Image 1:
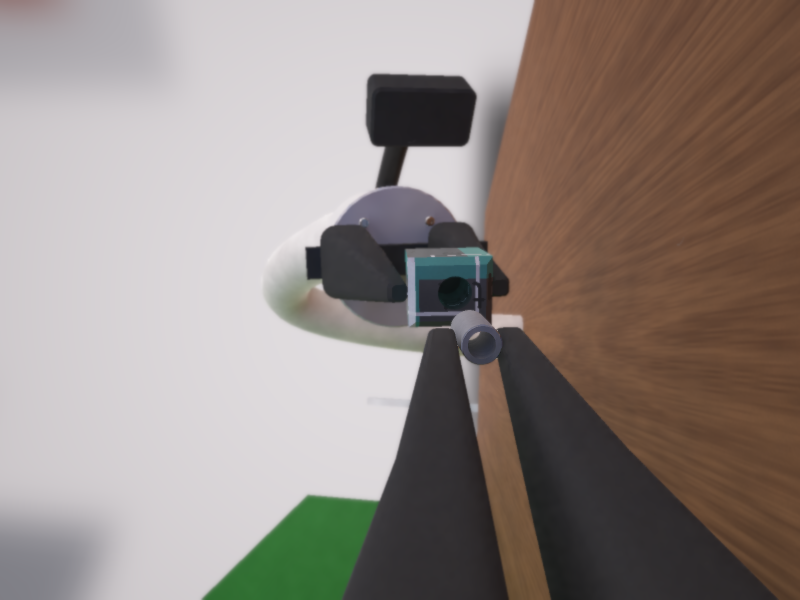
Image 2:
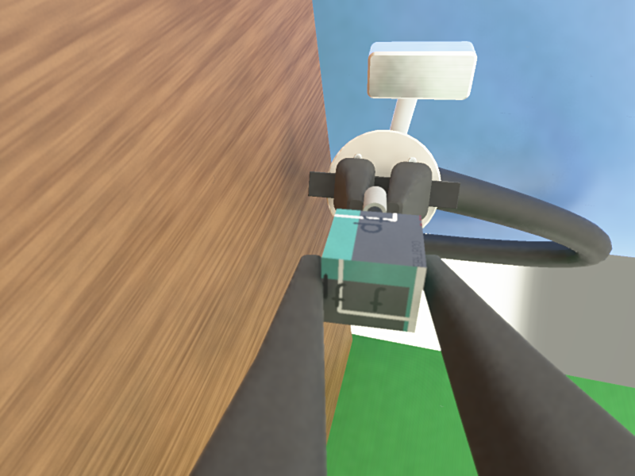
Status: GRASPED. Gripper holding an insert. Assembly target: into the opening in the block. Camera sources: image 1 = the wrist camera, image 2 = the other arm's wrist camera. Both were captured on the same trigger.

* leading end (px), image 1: [468, 328]
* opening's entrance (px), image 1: [455, 293]
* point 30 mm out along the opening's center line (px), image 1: [469, 315]
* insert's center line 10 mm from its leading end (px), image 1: [476, 338]
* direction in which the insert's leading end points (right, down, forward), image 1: [-0.05, -0.18, 0.98]
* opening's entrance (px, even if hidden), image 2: [372, 238]
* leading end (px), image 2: [374, 213]
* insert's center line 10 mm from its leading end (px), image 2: [375, 202]
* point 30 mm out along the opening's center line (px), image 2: [376, 199]
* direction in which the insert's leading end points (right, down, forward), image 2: [-0.14, 0.52, -0.84]
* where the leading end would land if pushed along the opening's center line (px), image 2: [370, 248]
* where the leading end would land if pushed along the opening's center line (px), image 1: [456, 306]
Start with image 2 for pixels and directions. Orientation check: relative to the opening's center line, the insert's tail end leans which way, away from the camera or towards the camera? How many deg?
1° towards
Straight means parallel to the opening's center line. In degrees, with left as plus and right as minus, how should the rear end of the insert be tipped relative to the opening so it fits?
-2°
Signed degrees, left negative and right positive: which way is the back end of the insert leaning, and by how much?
-2°
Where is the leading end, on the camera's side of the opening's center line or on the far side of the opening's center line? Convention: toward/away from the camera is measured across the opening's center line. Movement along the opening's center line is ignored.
far side
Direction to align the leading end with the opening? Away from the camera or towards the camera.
towards
